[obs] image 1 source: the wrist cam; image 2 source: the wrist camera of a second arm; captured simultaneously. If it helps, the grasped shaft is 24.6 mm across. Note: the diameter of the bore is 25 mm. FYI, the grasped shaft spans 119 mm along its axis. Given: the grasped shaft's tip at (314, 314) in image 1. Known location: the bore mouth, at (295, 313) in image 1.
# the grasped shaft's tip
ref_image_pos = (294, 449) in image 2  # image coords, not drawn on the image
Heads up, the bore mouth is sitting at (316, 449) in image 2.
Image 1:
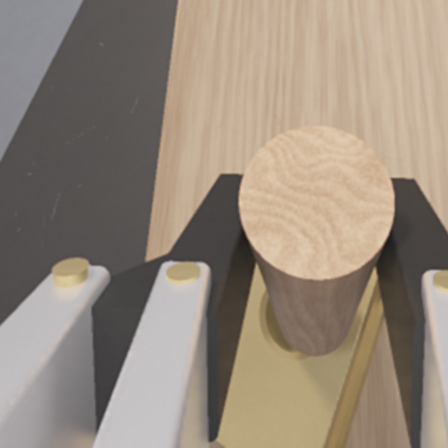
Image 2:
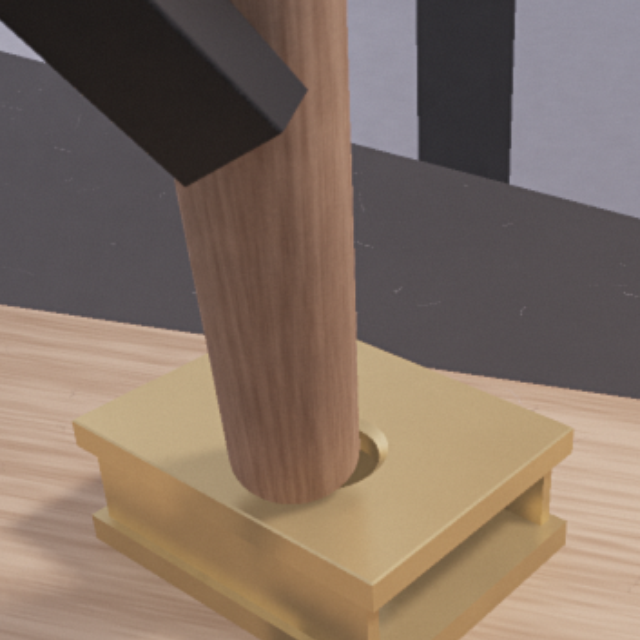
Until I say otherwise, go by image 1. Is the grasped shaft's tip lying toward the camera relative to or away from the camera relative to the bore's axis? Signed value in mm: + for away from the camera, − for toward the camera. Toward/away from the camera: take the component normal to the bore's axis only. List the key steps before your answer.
Image 1: tip at (314, 314), bore at (295, 313)
Image 2: tip at (294, 449), bore at (316, 449)
Let g be the gap along the axis, d the offset away from image 1's camera, and s the offset downward in image 1
s ≈ 0.3 mm
In image 1 it looks -6.6 mm out along the axis: 0.36 g + 0.93 d = -6.6
In image 2 it looks 0.4 mm out along the axis: 0.83 g + 0.51 d + 0.22 s = 0.4
Solving: g = 6.2 mm, d = -9.5 mm
=> -9.5

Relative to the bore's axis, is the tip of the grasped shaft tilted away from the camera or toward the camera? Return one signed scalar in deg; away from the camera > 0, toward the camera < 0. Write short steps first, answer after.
Tip at (314, 314)
50 mm back along its center line: (315, 284)
If it were straight, that would be at (251, 314)
The difference has a component of 58.4 px toward the camera
At about 3.51 px/mm, that's 58.4 / 3.51 = 16.6 mm
Its back end leans asin(16.6 / 50) = 19° that way, so its tip points away from the camera
=> +19

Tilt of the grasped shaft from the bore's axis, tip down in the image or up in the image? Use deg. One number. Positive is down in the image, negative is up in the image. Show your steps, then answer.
Tip at (314, 314)
50 mm back along its center line: (315, 284)
If it were straight, that would be at (251, 314)
The difference has a component of 29.8 px up in the image
At about 4.23 px/mm, that's 29.8 / 4.23 = 7.0 mm
Its back end leans asin(7.0 / 50) = 8° that way, so its tip points down in the image
=> +8

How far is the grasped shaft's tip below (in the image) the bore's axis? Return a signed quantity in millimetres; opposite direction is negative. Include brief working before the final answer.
Tip at (314, 314), bore at (295, 313)
Gap along the axis ≈ 6.2 mm
Pushed straight in, it lands at (320, 314)
Its miss has a component of 1.1 px down in the image
Scale that way ≈ 3.19 px/mm
Offset = 1.1 / 3.19 = 0.3 mm
=> +0.3

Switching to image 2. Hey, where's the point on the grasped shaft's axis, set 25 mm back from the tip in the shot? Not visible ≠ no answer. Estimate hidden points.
(285, 366)

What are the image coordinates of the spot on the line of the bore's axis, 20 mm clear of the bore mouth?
(310, 362)

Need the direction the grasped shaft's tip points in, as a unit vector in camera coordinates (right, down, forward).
[-0.07, 0.59, 0.81]

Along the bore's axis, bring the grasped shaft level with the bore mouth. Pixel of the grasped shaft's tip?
(296, 476)

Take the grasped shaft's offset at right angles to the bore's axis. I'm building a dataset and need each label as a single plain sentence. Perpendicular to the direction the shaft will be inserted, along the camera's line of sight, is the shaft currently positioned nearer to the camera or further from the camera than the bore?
It is positioned nearer to the camera.

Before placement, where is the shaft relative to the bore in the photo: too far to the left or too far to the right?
It's too far to the left.

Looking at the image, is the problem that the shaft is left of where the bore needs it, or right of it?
It's left of it.
